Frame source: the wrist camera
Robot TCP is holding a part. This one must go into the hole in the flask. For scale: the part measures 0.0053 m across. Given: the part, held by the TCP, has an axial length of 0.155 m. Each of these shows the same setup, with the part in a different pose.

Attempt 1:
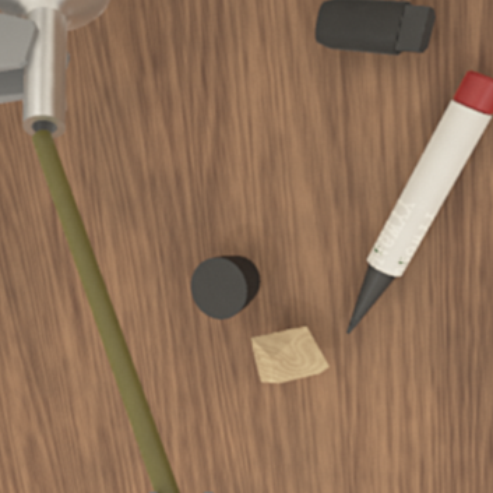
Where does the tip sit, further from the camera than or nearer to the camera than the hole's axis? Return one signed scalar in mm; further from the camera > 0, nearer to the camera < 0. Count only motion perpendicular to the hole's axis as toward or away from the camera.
3.0
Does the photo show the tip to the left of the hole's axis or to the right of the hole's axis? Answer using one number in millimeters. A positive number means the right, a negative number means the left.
-0.6
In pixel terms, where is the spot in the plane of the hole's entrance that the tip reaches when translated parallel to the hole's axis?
(41, 133)
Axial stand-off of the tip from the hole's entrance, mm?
1.1 mm

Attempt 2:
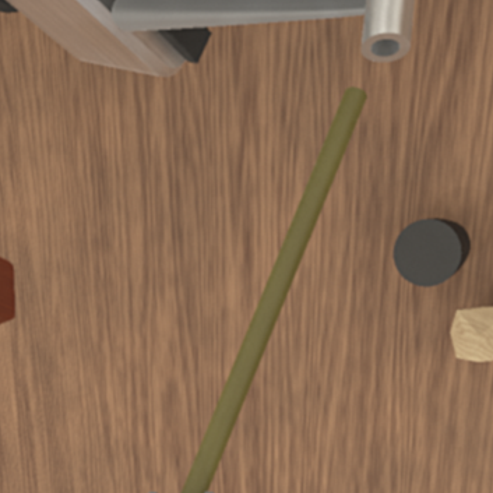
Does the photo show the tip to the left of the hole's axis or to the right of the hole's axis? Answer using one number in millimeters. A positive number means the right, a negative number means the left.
-5.5
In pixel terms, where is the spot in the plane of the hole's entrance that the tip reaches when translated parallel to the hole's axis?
(361, 44)
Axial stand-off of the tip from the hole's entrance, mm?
12.5 mm

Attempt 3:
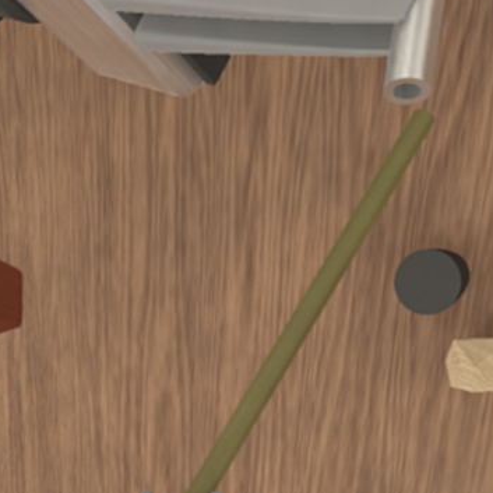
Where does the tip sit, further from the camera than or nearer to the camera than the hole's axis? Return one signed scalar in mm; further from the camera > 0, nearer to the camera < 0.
-7.2
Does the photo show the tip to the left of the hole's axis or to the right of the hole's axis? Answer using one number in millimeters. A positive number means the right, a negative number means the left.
4.6
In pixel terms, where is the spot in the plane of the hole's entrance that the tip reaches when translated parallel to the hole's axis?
(430, 73)
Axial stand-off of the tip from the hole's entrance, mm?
11.0 mm

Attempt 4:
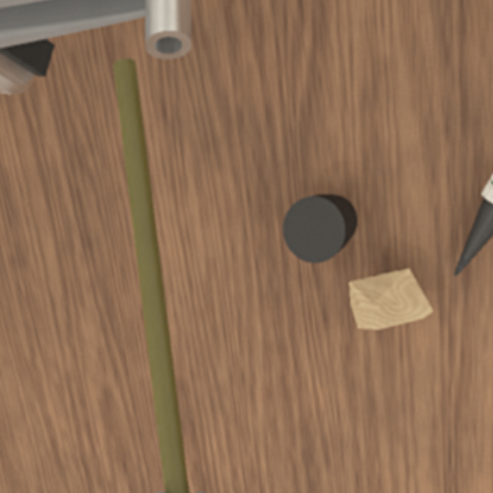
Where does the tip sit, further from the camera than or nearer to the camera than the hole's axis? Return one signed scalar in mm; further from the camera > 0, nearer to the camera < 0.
-2.3
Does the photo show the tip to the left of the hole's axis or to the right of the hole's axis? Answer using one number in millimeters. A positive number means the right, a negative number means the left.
-10.3
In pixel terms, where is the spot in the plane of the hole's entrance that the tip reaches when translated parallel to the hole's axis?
(124, 39)
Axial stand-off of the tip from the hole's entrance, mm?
6.4 mm

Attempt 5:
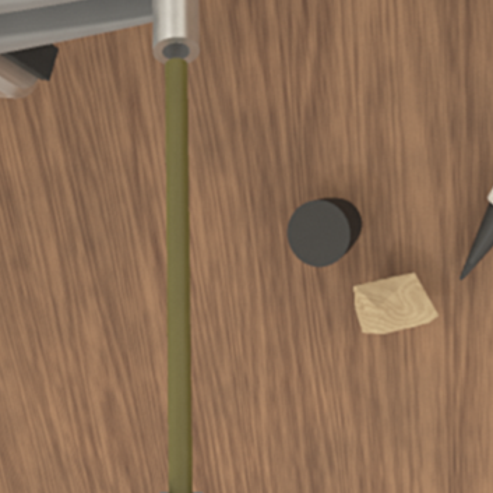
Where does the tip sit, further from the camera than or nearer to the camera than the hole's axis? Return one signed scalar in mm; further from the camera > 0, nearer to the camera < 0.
0.0
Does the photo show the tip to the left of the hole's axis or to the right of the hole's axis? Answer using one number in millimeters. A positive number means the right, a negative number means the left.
0.0
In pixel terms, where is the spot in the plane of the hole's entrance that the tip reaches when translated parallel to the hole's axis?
(176, 51)
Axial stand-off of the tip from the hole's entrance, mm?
3.3 mm
